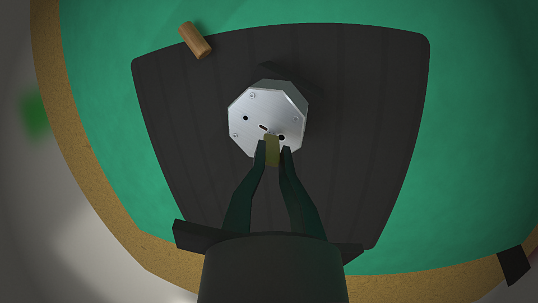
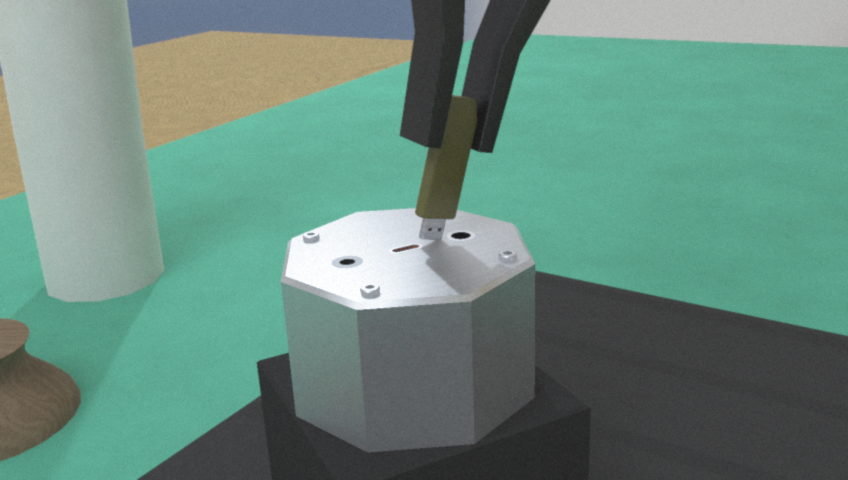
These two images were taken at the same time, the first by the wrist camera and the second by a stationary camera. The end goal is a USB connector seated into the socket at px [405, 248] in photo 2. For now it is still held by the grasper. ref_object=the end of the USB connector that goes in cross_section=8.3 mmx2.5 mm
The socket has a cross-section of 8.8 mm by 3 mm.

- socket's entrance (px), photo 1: (263, 127)
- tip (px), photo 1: (271, 132)
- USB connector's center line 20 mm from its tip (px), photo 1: (271, 145)
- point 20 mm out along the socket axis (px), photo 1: (256, 137)
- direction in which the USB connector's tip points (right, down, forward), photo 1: [0.01, -0.62, 0.79]
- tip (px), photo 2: (430, 238)
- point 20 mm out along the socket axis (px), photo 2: (402, 184)
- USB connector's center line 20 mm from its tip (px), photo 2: (444, 174)
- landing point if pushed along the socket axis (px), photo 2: (430, 242)
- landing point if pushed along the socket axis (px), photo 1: (271, 131)
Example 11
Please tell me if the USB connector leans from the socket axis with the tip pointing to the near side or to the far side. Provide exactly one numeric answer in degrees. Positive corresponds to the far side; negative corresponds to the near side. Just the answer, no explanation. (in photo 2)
-6.4
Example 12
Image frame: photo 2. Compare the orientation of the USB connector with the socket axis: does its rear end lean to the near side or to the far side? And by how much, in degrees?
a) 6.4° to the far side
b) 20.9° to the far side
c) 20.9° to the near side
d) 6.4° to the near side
a
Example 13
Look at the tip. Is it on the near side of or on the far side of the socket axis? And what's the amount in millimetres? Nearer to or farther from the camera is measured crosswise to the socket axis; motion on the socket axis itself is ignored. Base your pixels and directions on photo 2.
3.9 mm to the far side
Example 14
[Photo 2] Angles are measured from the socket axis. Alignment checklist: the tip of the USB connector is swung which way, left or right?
left
